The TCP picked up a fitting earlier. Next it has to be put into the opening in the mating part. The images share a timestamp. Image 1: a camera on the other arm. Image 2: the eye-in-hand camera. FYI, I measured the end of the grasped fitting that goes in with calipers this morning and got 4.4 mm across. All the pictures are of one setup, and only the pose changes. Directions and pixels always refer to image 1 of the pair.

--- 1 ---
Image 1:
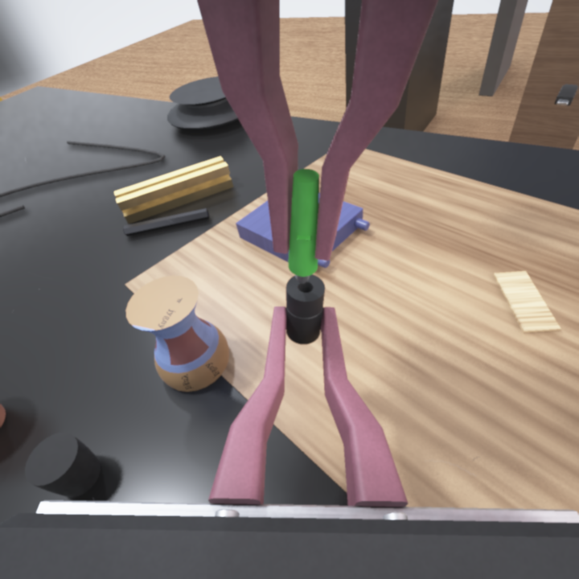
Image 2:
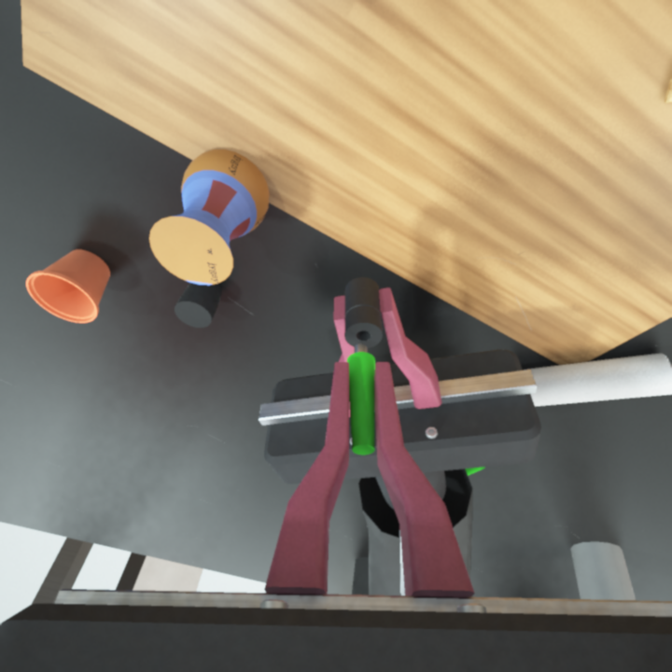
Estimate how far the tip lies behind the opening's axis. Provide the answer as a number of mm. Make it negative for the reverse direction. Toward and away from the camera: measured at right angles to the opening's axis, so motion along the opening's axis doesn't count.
-0.4

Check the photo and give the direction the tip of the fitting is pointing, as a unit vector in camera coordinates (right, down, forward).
[0.00, 0.66, 0.75]

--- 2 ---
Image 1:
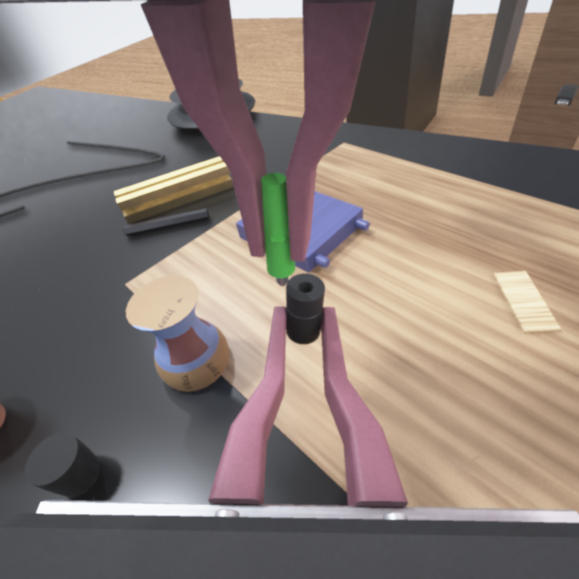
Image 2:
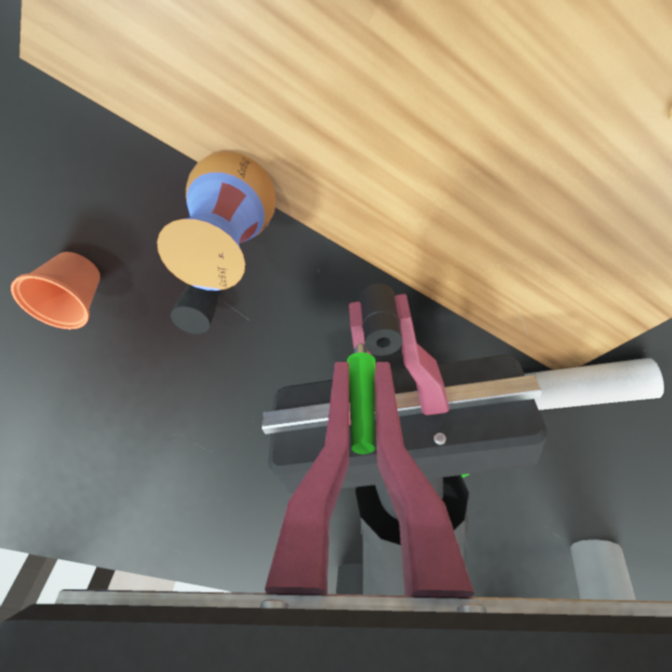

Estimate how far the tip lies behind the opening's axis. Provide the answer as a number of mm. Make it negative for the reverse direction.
0.8

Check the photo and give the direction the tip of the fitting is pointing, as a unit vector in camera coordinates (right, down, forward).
[0.04, 0.69, 0.73]

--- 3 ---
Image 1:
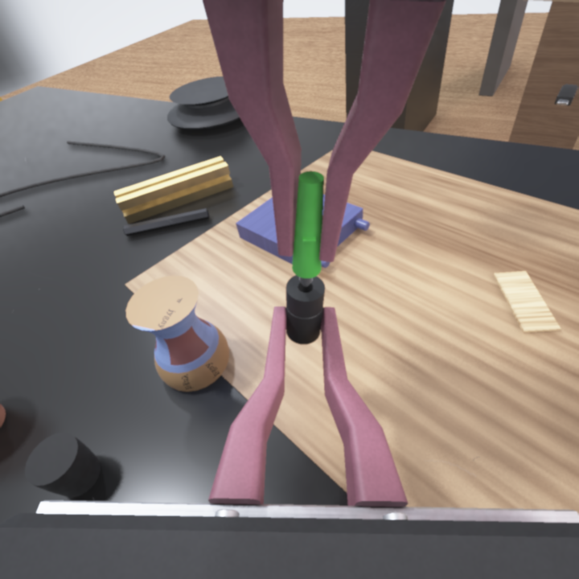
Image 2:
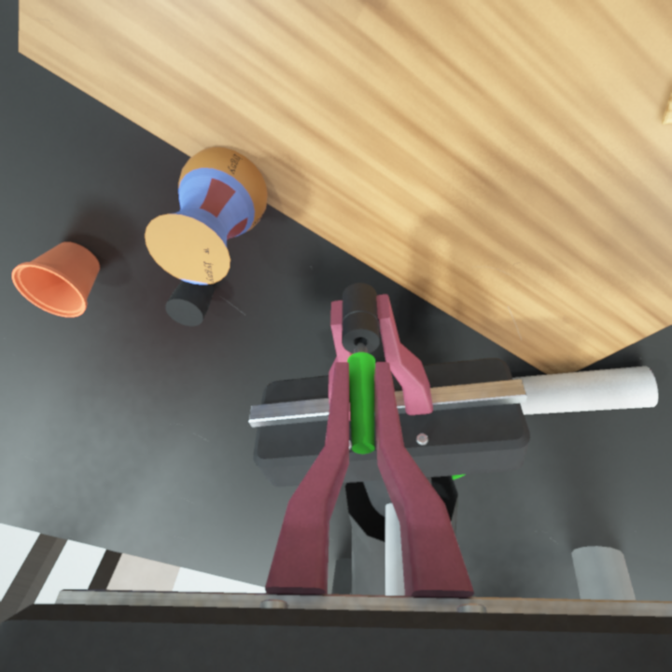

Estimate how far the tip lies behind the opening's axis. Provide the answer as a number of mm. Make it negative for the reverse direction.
0.0

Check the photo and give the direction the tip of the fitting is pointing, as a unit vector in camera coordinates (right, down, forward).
[-0.01, 0.69, 0.73]

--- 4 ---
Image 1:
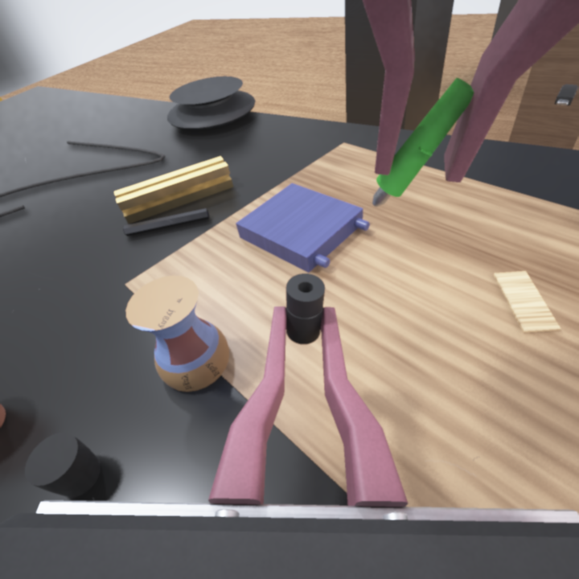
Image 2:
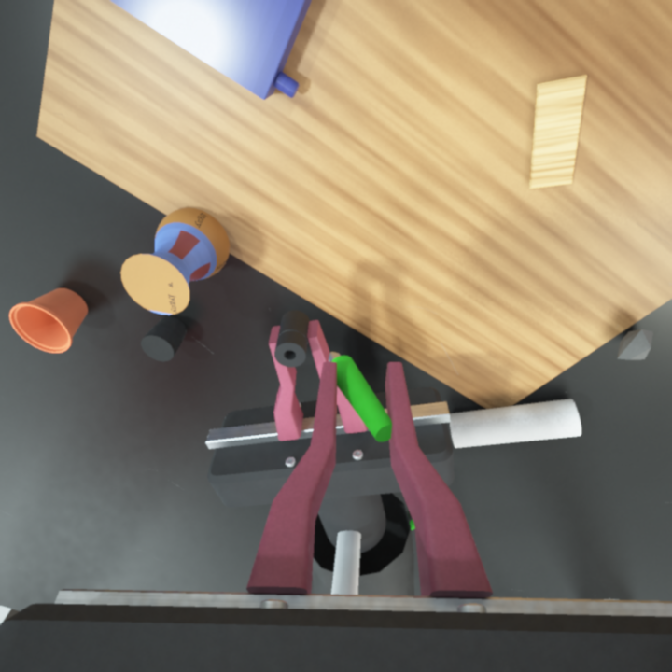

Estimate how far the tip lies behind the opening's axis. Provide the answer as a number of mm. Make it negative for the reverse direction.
18.2

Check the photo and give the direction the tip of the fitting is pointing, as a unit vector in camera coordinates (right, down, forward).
[-0.41, 0.59, 0.69]
